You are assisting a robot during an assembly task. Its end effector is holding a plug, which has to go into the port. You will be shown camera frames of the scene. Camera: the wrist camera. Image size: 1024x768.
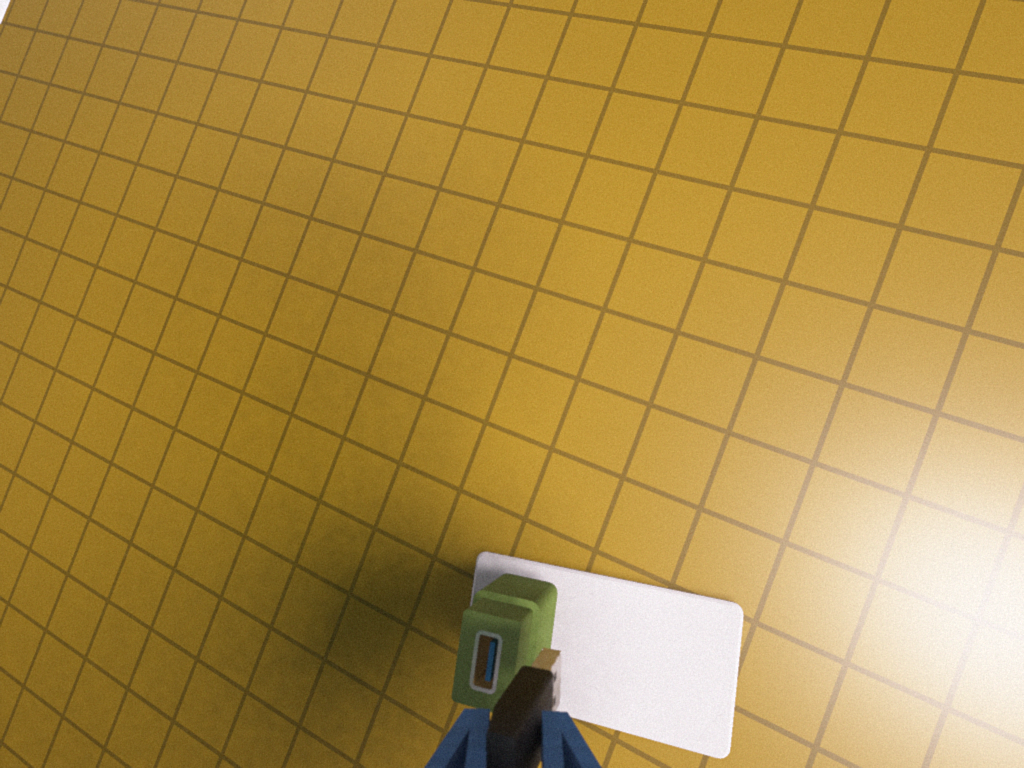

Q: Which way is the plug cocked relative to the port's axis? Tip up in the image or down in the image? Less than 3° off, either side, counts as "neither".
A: Up
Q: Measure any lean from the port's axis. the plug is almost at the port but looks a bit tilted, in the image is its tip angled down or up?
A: its tip is angled up.
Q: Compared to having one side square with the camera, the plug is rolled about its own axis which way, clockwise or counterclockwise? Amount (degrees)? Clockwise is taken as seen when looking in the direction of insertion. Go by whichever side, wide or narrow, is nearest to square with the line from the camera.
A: Counterclockwise, 27°
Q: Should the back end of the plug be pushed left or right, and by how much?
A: Right, 3°
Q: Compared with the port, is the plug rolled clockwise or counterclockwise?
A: Counterclockwise
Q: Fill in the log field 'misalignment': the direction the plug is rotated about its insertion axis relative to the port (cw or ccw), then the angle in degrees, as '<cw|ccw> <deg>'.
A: ccw 4
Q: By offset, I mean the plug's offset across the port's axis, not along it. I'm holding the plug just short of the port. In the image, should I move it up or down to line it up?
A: down
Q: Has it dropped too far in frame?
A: No
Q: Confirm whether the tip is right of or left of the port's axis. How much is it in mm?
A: Right, 19 mm
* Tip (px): [551, 674]
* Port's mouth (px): [485, 661]
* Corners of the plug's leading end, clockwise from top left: [543, 646], [562, 650], [560, 703], [541, 699]
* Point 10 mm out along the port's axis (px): [472, 676]
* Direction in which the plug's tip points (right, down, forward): [0.33, 0.03, 0.95]
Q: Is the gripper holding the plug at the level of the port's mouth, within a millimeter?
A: No
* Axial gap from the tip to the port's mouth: 10 mm
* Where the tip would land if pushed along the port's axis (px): [560, 659]
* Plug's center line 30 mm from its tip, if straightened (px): [517, 736]
